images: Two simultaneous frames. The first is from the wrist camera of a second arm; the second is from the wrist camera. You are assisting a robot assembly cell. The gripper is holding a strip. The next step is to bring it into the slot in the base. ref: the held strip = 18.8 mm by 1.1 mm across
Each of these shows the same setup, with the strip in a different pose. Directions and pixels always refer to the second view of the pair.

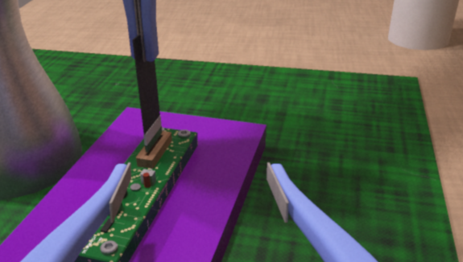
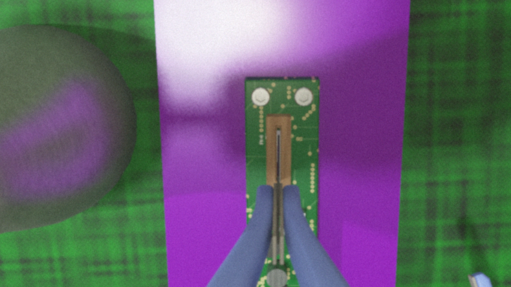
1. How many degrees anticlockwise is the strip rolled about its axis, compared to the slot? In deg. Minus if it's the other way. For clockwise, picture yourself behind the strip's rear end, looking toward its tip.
0
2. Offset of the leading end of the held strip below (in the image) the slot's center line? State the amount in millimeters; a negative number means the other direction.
0.0

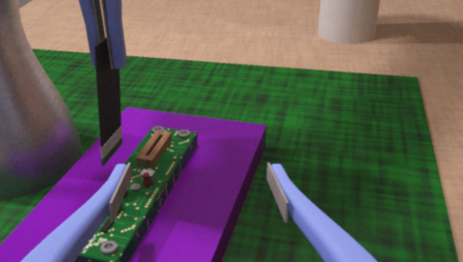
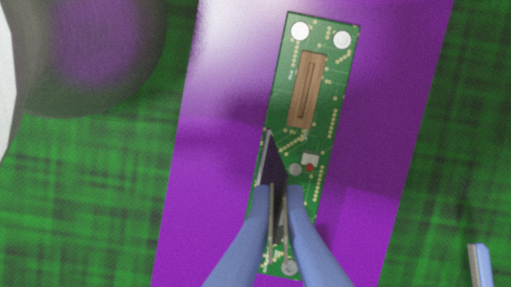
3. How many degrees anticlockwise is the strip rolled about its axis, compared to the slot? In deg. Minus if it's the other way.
0
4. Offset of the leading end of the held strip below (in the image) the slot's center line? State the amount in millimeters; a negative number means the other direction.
20.3

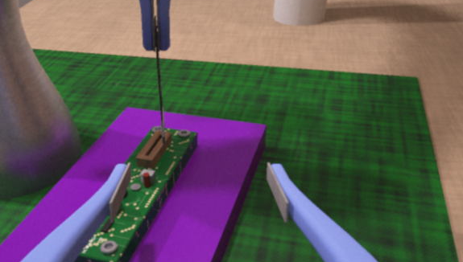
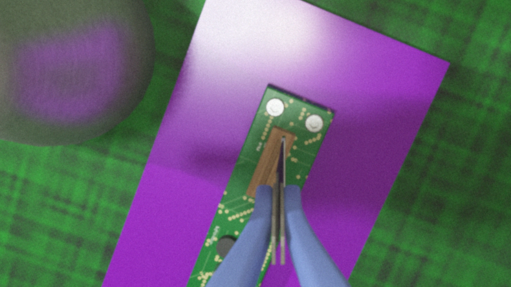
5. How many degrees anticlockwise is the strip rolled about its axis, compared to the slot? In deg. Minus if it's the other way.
22
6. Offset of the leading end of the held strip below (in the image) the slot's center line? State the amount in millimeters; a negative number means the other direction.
-2.1

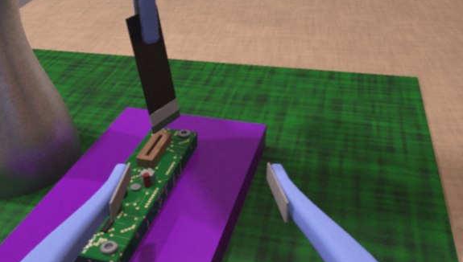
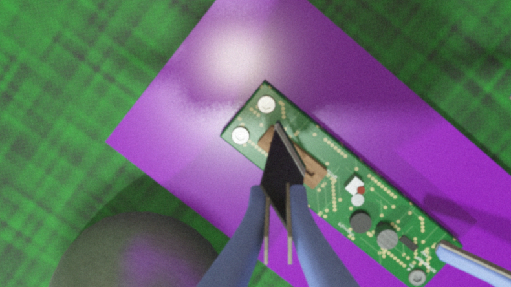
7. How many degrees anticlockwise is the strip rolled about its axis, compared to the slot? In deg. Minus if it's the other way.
-21
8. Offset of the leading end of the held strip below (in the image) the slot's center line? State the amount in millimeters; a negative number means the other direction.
-7.6

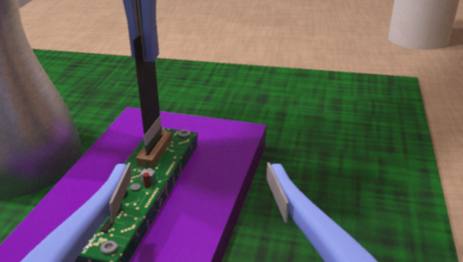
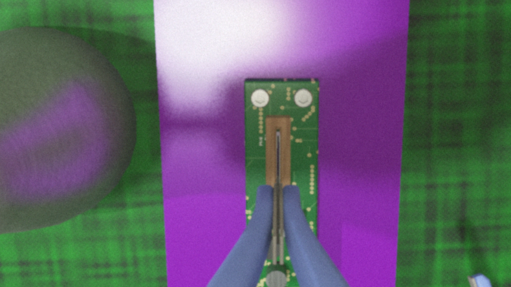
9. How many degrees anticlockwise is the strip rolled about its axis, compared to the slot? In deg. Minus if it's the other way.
0
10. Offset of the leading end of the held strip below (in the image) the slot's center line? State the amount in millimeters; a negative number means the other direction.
0.0
